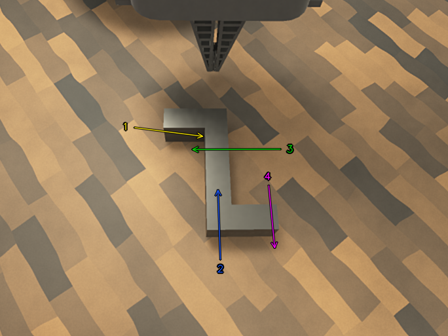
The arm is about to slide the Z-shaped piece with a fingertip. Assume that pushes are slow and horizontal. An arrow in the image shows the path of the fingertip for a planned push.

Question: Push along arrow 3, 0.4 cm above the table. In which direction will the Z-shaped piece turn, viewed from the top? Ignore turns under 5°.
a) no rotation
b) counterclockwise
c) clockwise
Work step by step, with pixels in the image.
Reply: The push goes from [280, 149] to [192, 149].
In the image, it goes mostly left.
The center of mass is at [216, 170].
The push's line passes above the center of mass.
Pushing left, above the center of mass, turns it counterclockwise.
Answer: b
